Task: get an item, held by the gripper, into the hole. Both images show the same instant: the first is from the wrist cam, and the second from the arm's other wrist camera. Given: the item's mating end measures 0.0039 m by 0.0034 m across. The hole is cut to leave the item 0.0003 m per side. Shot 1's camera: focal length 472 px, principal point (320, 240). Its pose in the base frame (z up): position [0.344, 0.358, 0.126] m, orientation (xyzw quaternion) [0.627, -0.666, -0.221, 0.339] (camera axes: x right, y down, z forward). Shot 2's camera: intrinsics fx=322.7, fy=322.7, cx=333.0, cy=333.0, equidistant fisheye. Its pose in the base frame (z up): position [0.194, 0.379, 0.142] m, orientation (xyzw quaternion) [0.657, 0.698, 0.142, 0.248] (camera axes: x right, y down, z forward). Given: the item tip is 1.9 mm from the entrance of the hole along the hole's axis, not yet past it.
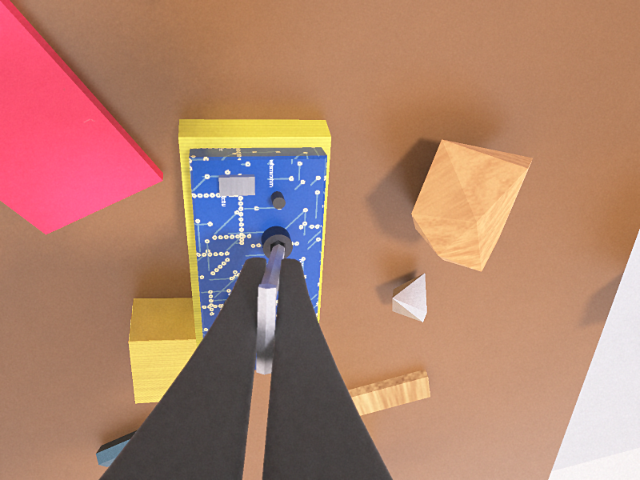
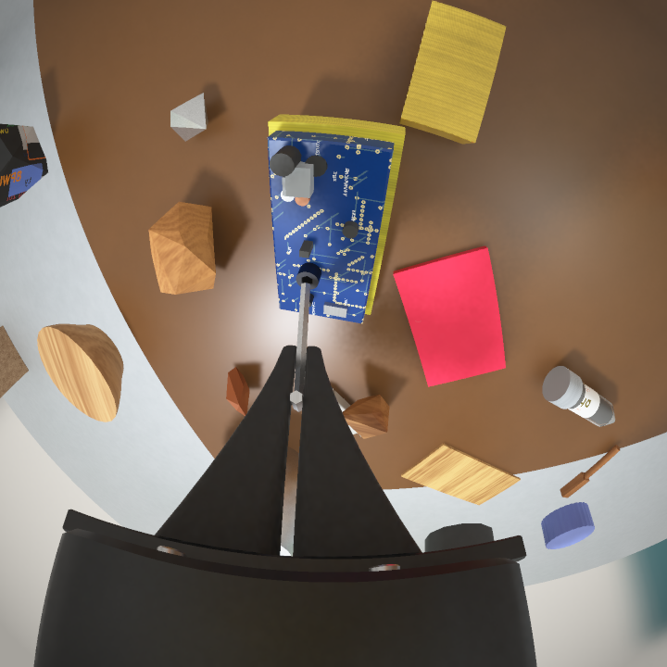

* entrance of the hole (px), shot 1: (277, 247)
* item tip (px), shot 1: (278, 250)
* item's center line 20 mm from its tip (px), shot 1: (274, 266)
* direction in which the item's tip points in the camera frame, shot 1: [-0.04, -0.18, 0.98]
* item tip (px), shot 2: (305, 284)
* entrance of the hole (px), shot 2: (307, 281)
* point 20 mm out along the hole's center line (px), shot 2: (292, 319)
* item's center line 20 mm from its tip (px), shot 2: (302, 335)
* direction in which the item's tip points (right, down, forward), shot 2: [0.02, -0.93, 0.36]
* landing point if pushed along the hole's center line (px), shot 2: (307, 281)
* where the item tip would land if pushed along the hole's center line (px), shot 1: (277, 247)

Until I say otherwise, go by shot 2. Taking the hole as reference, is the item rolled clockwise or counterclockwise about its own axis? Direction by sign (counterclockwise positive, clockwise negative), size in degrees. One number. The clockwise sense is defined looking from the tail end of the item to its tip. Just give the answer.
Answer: -1.8

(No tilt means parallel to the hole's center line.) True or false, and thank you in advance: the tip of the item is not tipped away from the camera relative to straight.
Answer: True

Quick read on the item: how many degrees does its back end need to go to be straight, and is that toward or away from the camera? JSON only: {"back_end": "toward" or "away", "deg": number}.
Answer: {"back_end": "toward", "deg": 14.6}
